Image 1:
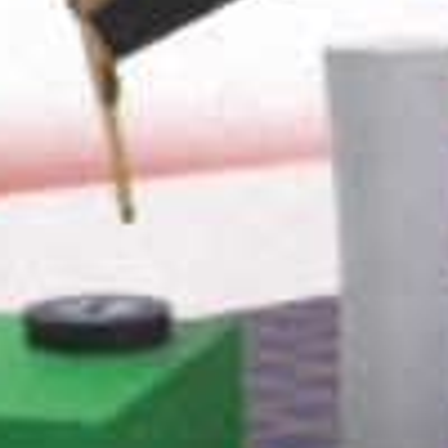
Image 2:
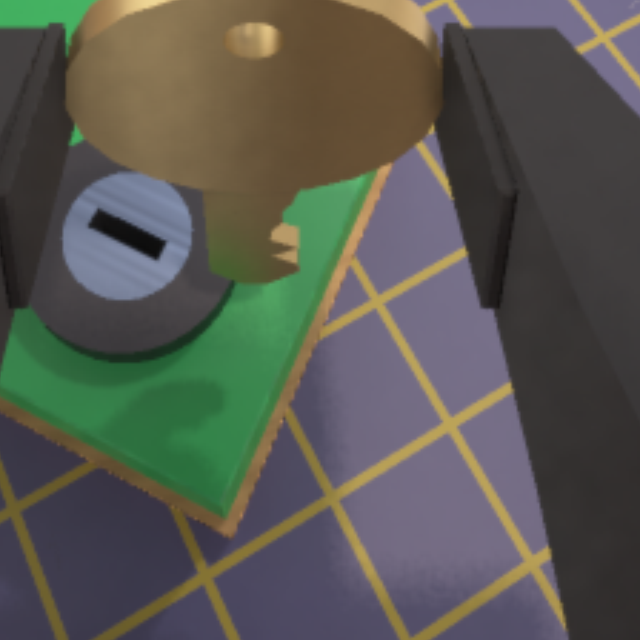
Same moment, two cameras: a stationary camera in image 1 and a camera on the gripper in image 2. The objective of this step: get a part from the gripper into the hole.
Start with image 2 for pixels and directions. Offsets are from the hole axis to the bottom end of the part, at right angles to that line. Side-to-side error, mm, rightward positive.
12.3 mm
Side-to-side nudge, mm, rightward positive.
-12.3 mm
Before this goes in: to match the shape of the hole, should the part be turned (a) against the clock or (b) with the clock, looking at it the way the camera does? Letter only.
b
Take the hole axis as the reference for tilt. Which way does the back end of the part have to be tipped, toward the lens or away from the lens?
Toward the lens
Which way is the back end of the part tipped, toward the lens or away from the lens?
Away from the lens
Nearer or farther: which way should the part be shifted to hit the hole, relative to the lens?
Farther
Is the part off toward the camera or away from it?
toward
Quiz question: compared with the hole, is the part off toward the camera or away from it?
Toward it
